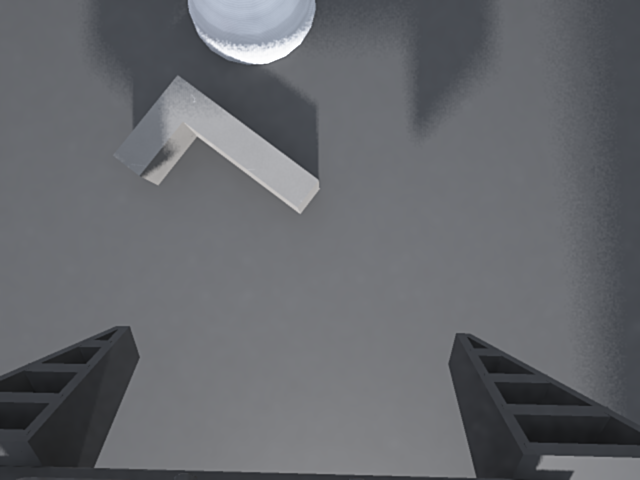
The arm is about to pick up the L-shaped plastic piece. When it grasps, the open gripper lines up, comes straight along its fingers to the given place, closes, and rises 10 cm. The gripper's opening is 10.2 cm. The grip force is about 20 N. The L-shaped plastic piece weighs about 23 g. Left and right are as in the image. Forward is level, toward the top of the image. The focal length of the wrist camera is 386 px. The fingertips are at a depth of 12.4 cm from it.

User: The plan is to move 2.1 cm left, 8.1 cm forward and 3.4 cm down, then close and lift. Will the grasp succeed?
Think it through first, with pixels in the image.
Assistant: Open fingertips: (133, 134) and (371, 137)
Their height above the table: 1.2 cm
Way in: a finger hits the L-shaped plastic piece at (119, 157).
Answer: No.
